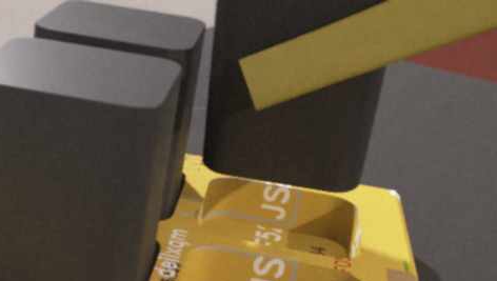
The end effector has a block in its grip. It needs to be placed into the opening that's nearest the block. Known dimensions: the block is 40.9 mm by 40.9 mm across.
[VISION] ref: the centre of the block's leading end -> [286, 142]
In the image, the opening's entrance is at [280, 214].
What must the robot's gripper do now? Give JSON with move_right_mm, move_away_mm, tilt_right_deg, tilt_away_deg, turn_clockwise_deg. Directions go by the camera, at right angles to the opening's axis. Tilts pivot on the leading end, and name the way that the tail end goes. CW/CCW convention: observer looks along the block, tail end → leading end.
{"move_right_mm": 2.6, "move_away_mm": -1.5, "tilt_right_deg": 3, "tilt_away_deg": 14, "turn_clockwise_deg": -3}
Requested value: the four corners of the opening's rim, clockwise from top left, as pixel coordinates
[211, 173], [357, 199], [364, 263], [194, 231]
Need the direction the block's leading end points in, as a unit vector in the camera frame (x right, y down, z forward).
[0.00, 0.77, 0.63]
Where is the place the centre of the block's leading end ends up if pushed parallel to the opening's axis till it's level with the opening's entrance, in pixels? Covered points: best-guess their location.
[272, 210]
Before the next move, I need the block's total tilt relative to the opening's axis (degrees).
14
